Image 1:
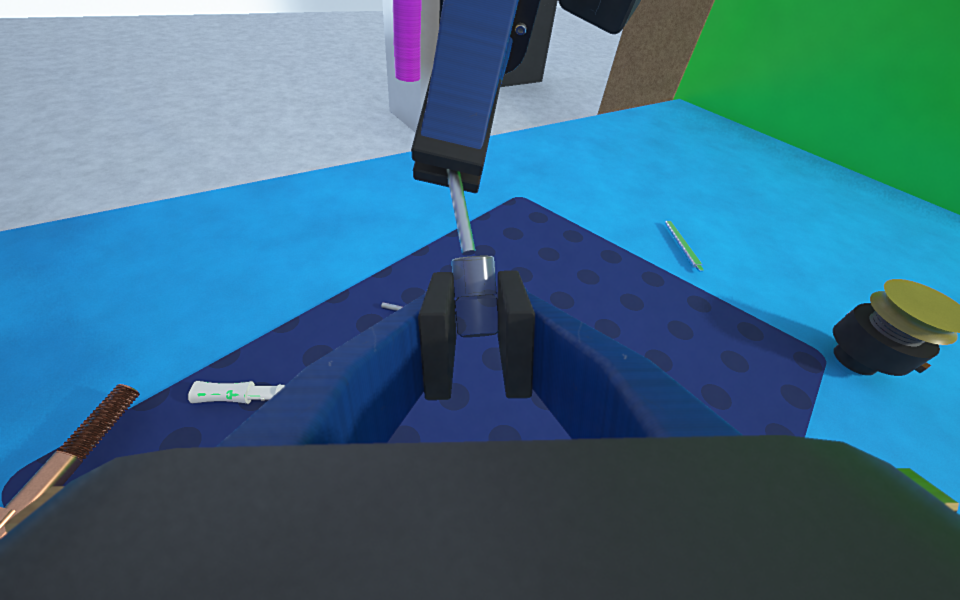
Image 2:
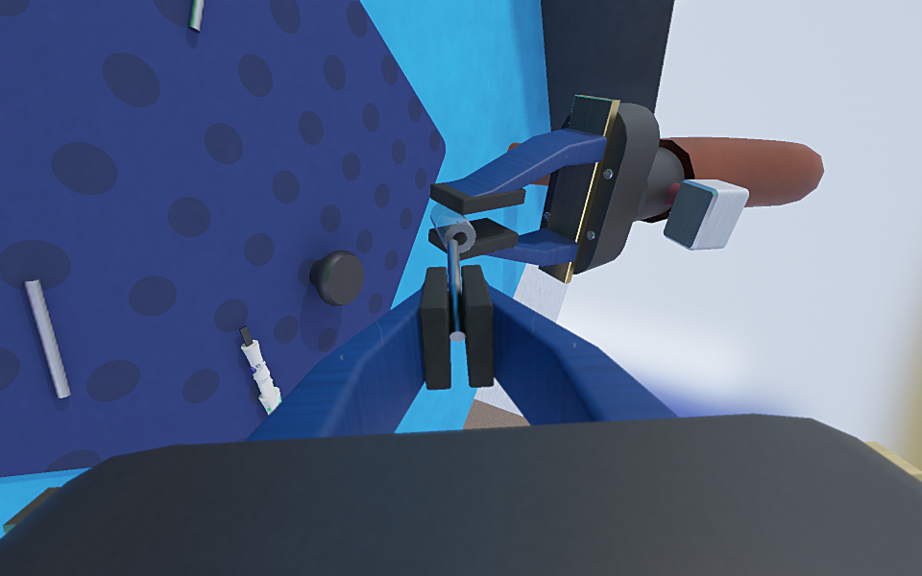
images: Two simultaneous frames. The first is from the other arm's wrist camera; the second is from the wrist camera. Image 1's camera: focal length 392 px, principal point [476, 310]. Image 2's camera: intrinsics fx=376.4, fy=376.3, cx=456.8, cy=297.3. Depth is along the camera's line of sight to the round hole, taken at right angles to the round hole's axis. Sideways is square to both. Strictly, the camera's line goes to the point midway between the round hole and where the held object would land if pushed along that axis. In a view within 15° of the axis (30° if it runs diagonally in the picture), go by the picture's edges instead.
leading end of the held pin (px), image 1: [468, 252]
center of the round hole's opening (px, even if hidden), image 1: [472, 258]
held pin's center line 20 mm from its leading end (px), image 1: [458, 199]
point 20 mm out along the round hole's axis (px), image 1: [467, 197]
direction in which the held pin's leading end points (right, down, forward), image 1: [0.19, 0.96, -0.21]
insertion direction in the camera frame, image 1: [0.08, 1.00, 0.02]
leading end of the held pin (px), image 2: [452, 244]
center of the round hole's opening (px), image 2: [460, 238]
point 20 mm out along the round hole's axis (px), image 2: [475, 263]
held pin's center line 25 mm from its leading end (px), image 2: [454, 284]
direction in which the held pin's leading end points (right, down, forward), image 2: [-0.04, -0.67, 0.74]
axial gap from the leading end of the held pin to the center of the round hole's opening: 0.2 cm
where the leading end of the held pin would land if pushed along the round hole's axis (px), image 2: [451, 241]
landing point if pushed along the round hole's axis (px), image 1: [469, 260]
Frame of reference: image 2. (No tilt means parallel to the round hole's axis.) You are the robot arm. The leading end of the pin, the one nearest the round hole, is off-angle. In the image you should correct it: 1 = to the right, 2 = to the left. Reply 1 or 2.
2
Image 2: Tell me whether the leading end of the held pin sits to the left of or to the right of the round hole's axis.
left
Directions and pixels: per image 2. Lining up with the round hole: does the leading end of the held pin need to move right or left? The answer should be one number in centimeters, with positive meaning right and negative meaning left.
0.4
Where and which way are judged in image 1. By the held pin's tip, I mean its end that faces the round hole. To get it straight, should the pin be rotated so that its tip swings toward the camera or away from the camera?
Away from the camera
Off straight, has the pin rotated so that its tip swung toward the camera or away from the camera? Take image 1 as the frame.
Toward the camera
